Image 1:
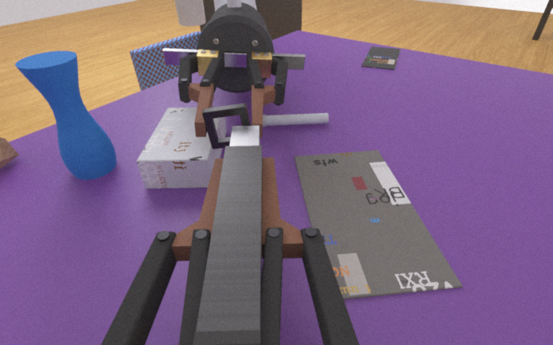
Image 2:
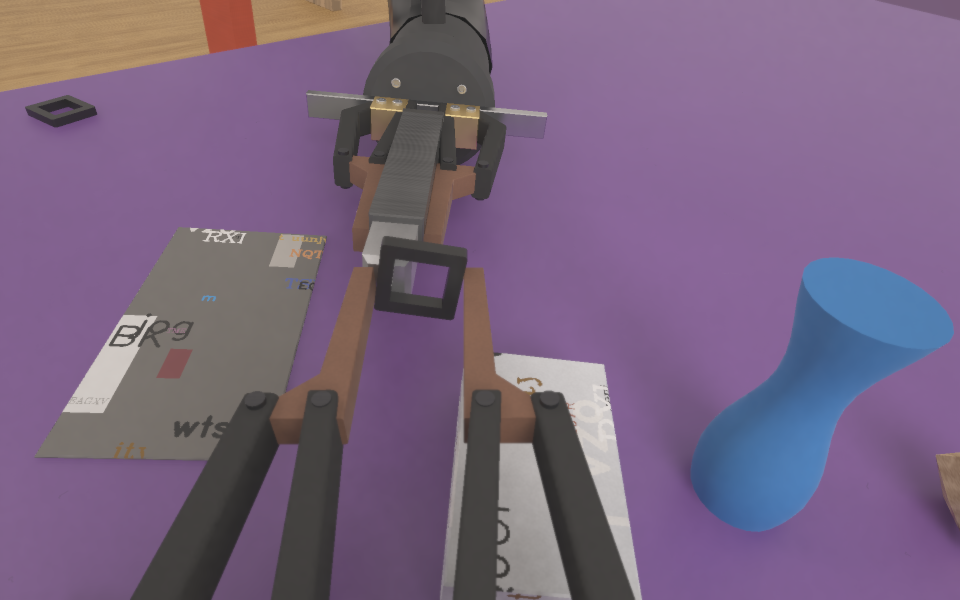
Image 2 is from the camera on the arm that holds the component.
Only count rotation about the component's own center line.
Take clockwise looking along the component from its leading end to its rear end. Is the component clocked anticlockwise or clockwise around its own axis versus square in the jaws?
anticlockwise
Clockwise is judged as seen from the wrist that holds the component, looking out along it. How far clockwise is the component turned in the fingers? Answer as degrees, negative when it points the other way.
+10
